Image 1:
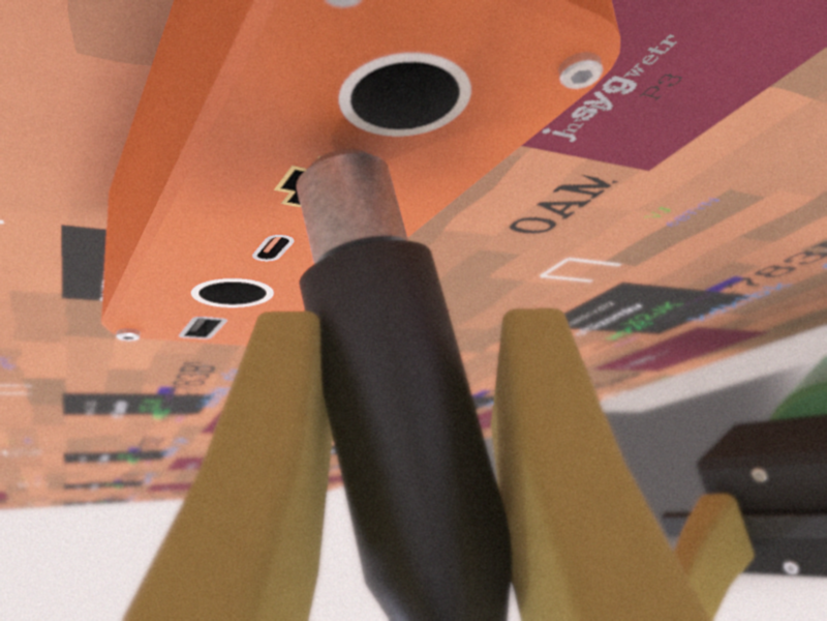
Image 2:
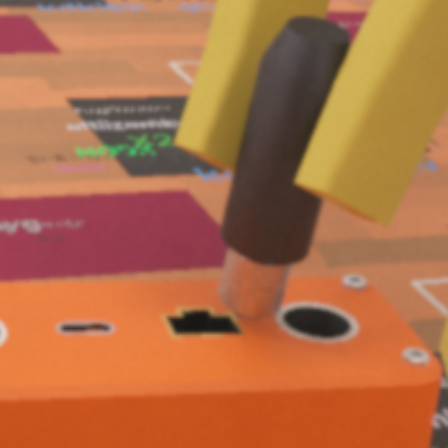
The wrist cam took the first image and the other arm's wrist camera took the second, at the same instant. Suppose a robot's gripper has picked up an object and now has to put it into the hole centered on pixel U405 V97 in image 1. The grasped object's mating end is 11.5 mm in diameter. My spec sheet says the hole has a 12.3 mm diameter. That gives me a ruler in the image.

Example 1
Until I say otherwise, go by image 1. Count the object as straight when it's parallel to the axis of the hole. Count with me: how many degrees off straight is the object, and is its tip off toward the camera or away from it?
1.5 degrees, toward the camera.

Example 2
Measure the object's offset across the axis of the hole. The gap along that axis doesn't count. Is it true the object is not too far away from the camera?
No

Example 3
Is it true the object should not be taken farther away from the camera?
Yes

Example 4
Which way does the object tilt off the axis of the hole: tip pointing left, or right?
Left

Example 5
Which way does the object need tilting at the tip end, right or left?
Right
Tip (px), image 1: (340, 167)
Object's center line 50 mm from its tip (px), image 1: (447, 592)
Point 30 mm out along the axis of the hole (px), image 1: (432, 358)
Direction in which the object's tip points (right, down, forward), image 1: [-0.25, -0.93, 0.29]
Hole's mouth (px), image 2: (316, 322)
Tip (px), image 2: (247, 305)
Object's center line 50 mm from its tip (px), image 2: (312, 52)
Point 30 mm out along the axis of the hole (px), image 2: (339, 165)
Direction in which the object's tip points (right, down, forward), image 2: [-0.15, 0.88, 0.45]
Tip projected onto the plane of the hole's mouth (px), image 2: (246, 317)
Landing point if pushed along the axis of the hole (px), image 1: (339, 150)

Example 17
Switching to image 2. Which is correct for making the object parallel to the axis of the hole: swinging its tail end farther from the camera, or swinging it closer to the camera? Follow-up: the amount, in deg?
Farther, 6.8°
